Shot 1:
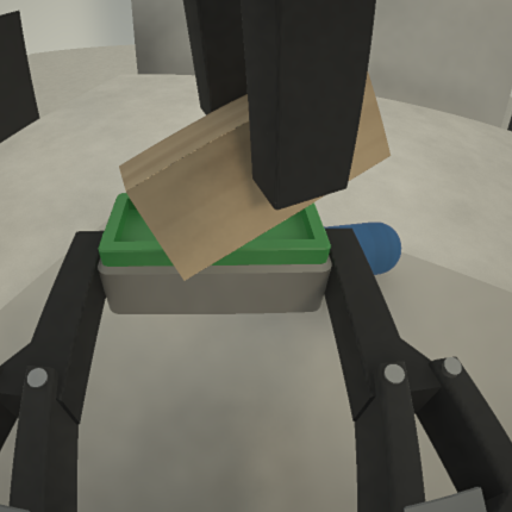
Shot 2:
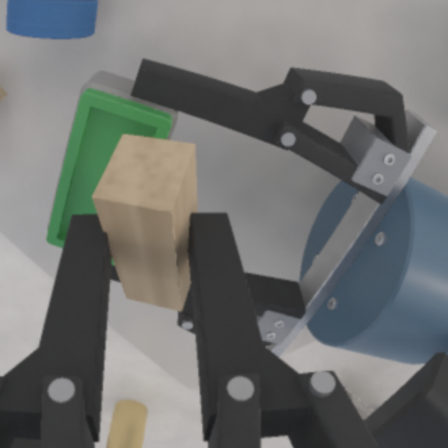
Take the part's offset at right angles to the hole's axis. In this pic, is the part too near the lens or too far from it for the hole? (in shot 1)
Too near

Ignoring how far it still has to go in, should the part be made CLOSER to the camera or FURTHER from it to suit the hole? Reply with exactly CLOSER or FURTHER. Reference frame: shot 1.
FURTHER

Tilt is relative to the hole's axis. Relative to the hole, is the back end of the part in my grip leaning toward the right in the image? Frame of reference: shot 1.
No

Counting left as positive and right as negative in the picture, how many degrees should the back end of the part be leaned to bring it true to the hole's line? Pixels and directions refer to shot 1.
-25°

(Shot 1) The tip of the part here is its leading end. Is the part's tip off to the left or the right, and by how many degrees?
The right, 25°

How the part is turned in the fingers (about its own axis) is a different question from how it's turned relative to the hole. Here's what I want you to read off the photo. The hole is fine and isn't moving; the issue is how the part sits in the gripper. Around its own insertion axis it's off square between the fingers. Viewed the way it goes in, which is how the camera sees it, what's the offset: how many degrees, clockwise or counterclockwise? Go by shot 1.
6 degrees counterclockwise

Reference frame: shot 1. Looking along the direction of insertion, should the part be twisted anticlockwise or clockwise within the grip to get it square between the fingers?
clockwise

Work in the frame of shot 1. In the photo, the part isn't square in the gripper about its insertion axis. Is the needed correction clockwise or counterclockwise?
Clockwise

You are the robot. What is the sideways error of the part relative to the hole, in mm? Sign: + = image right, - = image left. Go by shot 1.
+14.6 mm

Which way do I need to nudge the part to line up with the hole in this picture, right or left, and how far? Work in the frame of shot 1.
Left, 14.6 mm

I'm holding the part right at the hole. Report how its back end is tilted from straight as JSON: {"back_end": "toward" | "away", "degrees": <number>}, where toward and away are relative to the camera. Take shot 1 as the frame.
{"back_end": "away", "degrees": 3}

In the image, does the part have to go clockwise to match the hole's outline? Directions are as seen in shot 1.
Yes.

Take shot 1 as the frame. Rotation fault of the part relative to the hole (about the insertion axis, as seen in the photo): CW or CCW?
CCW
